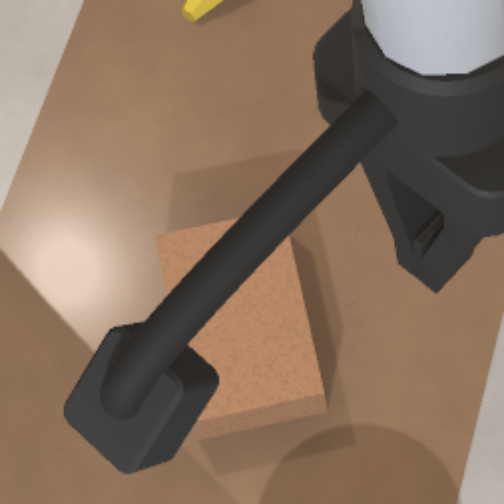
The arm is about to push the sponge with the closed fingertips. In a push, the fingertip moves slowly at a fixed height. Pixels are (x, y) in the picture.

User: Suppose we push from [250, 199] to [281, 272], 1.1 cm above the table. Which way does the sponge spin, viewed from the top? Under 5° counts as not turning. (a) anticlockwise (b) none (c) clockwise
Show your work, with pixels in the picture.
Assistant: In the picture, it goes mostly down.
The center of mass is at [240, 323].
The push's line passes right of the center of mass.
Pushing down, right of the center of mass, turns it clockwise.
Answer: c
